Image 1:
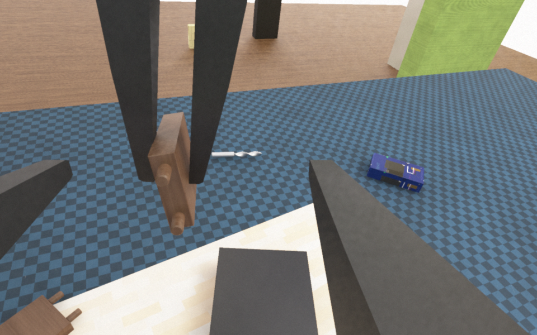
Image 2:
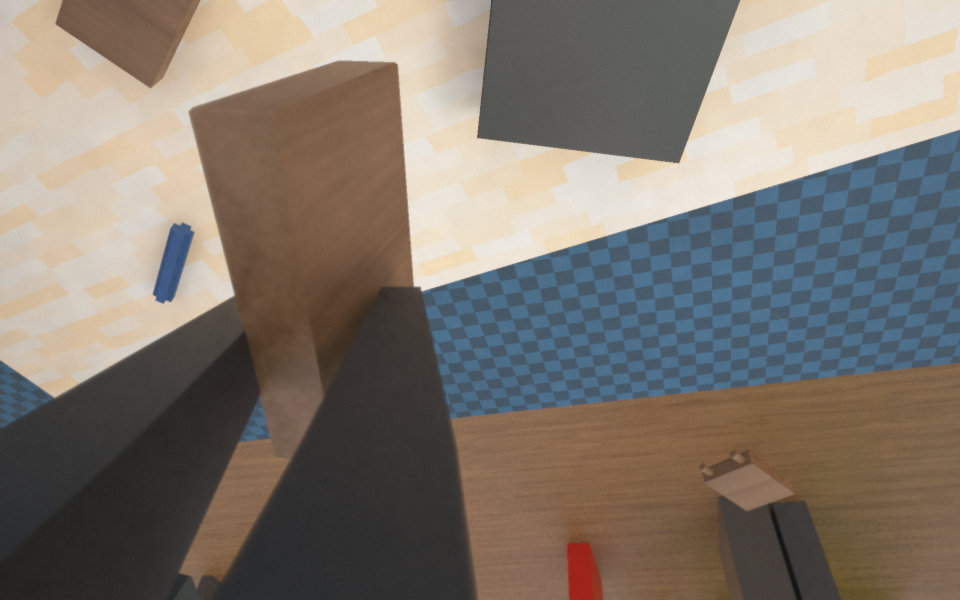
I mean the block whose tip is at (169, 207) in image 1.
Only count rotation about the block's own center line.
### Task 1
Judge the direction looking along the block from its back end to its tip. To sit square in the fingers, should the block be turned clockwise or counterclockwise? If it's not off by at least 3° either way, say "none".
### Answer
counterclockwise
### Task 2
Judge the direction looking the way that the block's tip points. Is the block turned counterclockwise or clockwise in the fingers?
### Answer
clockwise
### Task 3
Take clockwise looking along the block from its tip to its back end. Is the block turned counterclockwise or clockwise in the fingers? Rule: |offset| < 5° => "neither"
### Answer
counterclockwise
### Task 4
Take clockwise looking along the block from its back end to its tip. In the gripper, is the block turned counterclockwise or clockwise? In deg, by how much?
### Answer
14° clockwise
